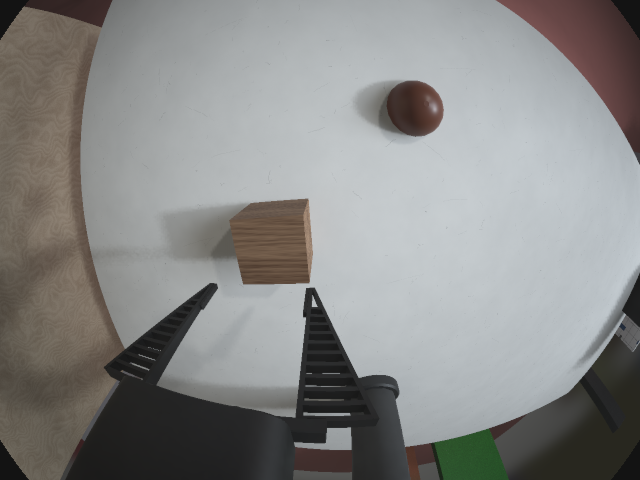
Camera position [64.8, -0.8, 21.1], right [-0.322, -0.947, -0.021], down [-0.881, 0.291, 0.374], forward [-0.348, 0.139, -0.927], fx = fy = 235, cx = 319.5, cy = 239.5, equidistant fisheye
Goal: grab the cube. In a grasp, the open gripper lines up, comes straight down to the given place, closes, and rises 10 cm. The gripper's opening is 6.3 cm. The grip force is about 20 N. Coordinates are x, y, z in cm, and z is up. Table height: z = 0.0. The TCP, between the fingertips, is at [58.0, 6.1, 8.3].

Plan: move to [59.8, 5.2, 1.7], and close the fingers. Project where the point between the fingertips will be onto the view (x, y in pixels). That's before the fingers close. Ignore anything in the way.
[279, 227]

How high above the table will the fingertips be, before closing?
1.7 cm

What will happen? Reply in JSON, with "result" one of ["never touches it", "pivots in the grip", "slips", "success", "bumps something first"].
{"result": "success"}

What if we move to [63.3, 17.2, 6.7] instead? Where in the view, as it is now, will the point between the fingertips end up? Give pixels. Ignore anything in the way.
[136, 253]

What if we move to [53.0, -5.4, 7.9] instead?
[433, 295]
